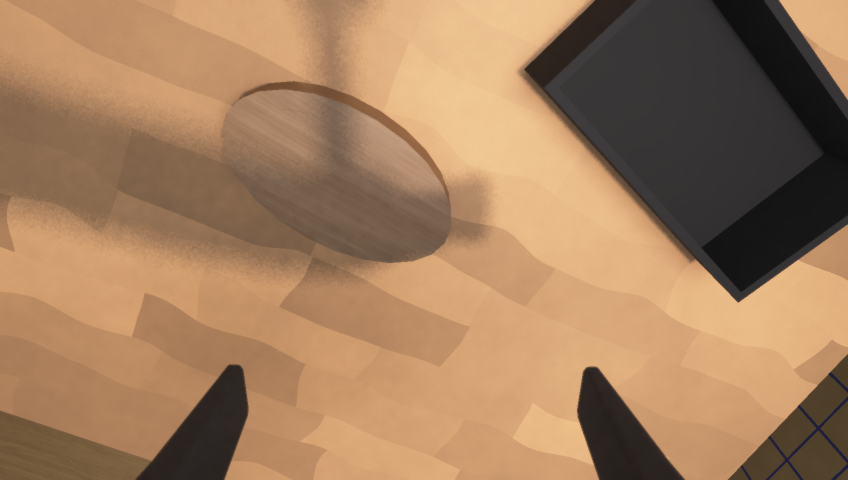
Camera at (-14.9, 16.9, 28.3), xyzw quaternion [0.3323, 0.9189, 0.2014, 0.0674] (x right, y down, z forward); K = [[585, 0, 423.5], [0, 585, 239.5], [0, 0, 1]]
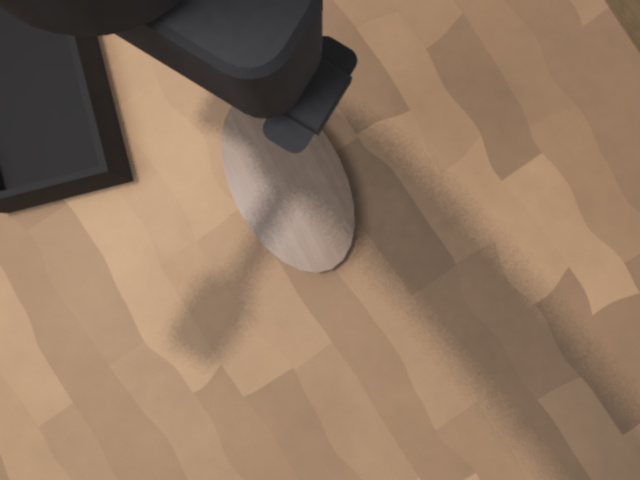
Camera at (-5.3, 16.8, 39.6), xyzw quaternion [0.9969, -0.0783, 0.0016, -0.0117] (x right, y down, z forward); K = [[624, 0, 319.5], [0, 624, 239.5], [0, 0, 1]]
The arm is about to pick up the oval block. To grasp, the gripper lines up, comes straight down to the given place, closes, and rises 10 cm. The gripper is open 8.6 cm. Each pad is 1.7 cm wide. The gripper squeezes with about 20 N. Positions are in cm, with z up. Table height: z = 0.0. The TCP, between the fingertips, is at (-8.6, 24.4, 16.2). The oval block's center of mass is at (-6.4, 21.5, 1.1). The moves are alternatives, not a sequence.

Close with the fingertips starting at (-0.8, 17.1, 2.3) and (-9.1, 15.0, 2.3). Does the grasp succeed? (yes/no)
no

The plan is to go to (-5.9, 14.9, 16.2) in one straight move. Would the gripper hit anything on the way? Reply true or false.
false

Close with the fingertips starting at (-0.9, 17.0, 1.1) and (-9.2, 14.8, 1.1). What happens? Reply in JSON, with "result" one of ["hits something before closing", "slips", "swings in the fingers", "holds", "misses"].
{"result": "slips"}

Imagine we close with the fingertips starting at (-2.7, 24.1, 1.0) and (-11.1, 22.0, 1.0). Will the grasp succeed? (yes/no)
yes

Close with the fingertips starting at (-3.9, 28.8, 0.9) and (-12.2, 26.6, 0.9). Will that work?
No.
